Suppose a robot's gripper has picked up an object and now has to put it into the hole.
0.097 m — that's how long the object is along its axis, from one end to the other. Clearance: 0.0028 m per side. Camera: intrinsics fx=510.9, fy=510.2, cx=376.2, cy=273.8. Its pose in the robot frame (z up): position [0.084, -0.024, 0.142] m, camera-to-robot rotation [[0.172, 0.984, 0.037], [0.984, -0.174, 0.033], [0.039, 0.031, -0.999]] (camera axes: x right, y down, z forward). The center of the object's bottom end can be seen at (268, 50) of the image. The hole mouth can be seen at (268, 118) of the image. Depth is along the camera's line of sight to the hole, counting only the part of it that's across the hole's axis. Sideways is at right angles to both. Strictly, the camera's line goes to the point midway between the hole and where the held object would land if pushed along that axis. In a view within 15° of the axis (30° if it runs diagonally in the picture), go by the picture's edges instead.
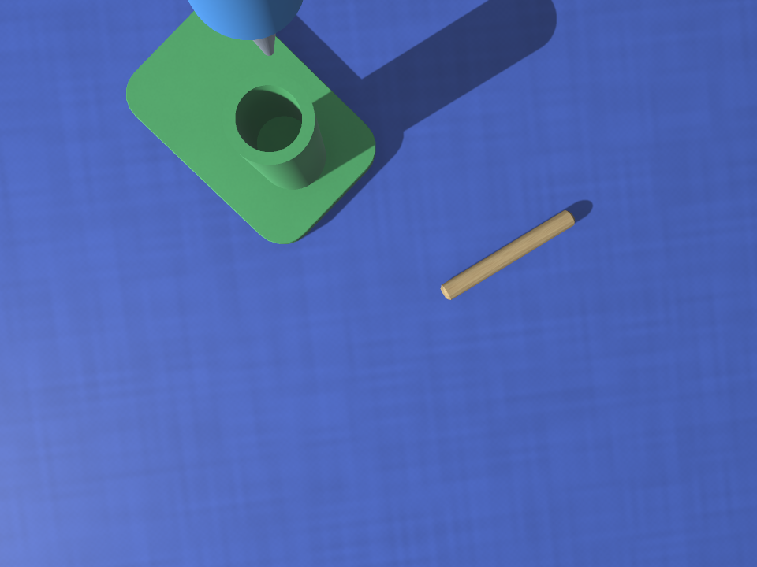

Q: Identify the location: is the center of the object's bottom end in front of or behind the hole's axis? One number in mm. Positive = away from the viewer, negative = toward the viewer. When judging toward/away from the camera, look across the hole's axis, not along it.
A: 6.4
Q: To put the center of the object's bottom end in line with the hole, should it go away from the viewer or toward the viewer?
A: toward
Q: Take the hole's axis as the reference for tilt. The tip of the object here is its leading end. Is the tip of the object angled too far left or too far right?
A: Too far left
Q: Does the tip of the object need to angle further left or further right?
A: Further right
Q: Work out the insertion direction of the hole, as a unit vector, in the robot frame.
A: [0.00, 0.00, -1.00]
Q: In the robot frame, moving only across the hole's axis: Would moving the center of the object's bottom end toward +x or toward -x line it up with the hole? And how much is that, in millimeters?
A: +x, 8.1 mm
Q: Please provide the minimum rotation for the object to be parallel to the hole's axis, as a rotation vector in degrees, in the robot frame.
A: [2, -1, 0]
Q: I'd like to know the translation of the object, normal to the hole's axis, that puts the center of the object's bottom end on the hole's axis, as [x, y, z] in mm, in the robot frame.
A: [8.1, -4.5, 0.0]
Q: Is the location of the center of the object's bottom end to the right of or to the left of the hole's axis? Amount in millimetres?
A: right, 6.7 mm
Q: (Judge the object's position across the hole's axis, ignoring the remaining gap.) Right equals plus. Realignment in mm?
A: -6.7 mm
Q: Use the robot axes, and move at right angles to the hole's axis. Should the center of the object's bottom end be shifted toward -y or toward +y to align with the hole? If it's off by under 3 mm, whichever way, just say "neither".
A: -y
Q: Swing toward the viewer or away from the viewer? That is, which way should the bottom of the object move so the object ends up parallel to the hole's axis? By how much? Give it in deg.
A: toward, 2 deg
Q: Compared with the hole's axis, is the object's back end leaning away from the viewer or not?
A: no
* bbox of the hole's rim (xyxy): [235, 85, 301, 151]
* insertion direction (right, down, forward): [-0.04, -0.03, 1.00]
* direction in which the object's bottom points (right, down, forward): [-0.08, -0.05, 1.00]
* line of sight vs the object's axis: 22 deg
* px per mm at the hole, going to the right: 4.3
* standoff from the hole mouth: 17.6 mm
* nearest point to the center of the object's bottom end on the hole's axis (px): (253, 94)
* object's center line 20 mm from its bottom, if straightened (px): (247, 0)
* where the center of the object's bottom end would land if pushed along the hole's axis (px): (281, 81)
